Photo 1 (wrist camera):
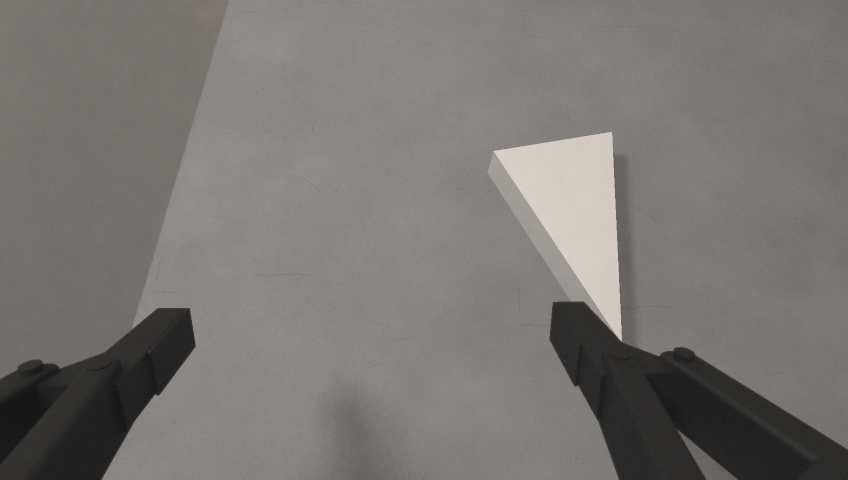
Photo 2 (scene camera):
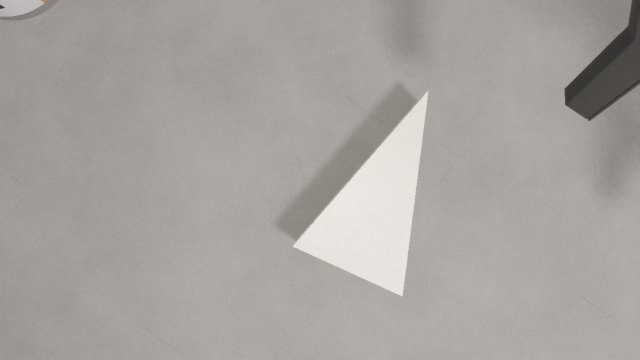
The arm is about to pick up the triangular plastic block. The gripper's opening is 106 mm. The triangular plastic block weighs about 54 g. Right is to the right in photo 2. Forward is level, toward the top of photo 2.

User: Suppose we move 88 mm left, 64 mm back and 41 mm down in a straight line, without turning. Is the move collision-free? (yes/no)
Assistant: yes
